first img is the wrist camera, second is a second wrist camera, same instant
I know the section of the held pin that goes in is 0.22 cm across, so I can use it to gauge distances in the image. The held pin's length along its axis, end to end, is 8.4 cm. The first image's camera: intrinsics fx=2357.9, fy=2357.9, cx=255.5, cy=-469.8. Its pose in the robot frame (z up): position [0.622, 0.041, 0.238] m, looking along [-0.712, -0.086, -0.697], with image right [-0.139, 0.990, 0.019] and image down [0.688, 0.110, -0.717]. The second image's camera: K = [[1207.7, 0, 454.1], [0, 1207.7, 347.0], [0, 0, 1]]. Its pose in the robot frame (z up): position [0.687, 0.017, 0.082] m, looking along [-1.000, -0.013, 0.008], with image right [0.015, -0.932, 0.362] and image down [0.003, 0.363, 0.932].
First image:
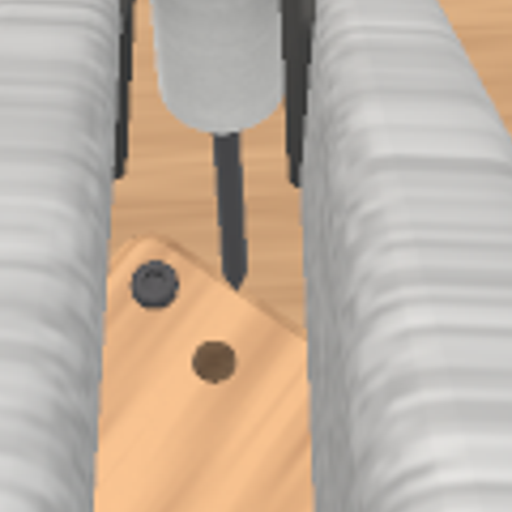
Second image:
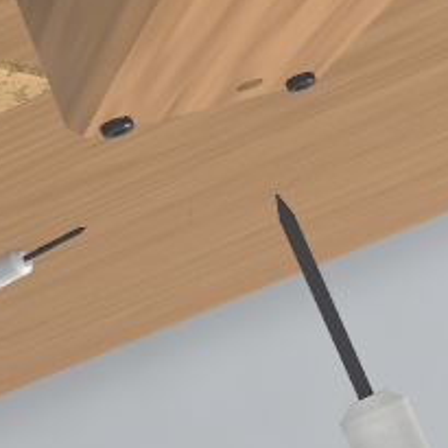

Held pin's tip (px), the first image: [236, 289]
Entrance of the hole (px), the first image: [214, 361]
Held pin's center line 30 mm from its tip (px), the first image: [223, 88]
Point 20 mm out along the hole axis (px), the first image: [216, 246]
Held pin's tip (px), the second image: [276, 194]
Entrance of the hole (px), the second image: [249, 85]
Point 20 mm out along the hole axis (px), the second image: [304, 224]
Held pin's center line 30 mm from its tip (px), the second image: [368, 400]
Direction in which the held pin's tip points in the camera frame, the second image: [-0.41, -0.91, -0.01]
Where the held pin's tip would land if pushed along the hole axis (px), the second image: [235, 88]
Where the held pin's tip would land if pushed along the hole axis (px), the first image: [233, 374]

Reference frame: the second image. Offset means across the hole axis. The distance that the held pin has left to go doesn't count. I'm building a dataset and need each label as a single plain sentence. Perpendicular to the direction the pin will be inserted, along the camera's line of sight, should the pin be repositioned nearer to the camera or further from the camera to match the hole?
It should be repositioned further from the camera.

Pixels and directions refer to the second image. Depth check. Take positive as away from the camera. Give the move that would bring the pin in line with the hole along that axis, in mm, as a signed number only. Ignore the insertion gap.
+1

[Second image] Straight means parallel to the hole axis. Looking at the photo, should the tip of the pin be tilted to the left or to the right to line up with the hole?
To the right.

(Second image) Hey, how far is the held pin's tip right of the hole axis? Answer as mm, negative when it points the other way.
-2

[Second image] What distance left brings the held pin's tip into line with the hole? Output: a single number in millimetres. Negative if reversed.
-2
